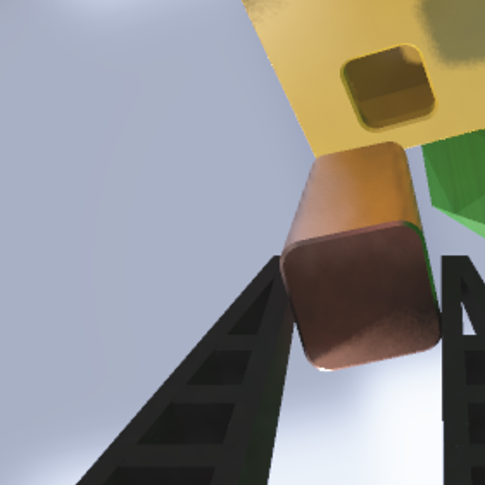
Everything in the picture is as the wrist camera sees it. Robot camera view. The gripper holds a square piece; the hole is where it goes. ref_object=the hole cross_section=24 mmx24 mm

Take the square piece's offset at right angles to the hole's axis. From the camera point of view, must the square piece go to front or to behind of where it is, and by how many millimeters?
To behind, 1.7 mm
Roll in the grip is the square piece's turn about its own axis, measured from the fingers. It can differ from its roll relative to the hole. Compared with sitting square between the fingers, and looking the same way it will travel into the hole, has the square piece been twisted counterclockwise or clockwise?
counterclockwise
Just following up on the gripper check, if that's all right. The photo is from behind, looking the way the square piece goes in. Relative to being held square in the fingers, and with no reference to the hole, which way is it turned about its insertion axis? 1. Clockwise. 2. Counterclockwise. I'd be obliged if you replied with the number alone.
2
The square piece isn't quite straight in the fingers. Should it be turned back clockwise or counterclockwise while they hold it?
It should be turned back clockwise, 11 degrees.
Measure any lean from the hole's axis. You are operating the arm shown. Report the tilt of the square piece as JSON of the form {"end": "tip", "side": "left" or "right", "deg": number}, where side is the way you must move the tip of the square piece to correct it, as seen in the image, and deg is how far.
{"end": "tip", "side": "right", "deg": 2}
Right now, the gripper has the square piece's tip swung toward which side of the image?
Left
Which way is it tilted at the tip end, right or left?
left
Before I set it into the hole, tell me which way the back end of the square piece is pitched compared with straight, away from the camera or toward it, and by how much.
Toward the camera by 20°
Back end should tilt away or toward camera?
away
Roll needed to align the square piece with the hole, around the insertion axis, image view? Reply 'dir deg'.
ccw 7
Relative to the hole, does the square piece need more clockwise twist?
No.
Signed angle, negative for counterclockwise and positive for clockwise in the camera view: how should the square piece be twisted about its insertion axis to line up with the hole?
-7°
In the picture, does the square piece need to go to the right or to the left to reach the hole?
It needs to go to the right.
